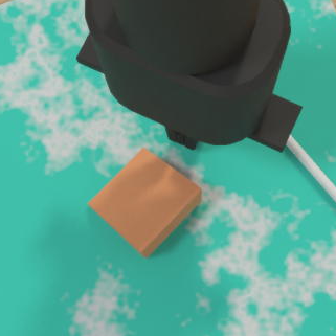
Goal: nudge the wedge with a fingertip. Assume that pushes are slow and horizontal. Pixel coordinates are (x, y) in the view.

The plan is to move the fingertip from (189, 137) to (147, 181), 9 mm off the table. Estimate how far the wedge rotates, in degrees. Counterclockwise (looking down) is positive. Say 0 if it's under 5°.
27
